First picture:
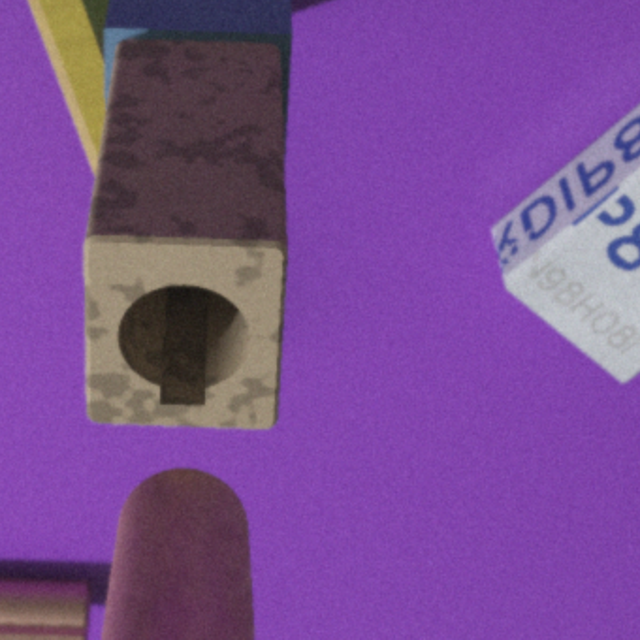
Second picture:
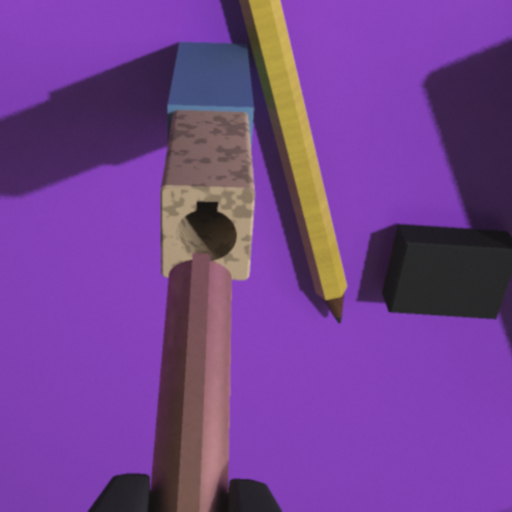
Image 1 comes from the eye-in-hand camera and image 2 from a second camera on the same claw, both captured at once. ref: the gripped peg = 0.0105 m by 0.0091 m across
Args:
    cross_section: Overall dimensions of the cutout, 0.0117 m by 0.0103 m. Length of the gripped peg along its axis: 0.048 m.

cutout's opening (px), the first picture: (183, 338)
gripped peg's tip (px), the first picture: (183, 528)
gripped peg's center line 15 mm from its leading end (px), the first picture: (179, 629)
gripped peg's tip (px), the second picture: (200, 275)
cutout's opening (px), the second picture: (206, 235)
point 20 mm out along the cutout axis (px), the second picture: (203, 311)
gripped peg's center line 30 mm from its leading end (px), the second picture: (189, 494)
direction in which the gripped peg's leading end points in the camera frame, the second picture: [0.05, -0.77, 0.63]
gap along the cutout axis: 17 mm
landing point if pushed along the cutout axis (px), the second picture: (202, 216)
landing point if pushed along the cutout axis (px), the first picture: (190, 376)
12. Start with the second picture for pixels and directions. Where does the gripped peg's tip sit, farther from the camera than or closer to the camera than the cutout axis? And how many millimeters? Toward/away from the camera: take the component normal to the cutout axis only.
closer, 4 mm
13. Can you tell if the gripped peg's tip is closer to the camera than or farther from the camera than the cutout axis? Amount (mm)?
closer, 4 mm
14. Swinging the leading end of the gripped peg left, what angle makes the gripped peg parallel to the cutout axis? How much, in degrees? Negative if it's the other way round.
0.3
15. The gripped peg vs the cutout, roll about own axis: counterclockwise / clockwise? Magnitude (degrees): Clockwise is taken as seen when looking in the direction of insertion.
clockwise, 1.0 deg
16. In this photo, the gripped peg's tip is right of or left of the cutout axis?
left
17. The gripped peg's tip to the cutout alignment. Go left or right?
right
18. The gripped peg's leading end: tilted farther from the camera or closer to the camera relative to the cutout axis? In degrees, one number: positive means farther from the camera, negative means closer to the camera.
-21.5
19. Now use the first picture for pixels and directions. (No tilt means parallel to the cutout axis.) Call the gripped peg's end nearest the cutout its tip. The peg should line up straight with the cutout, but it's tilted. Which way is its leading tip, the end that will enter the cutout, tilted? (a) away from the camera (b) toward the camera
a
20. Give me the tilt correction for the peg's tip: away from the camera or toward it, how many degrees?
Toward the camera, 21.5°
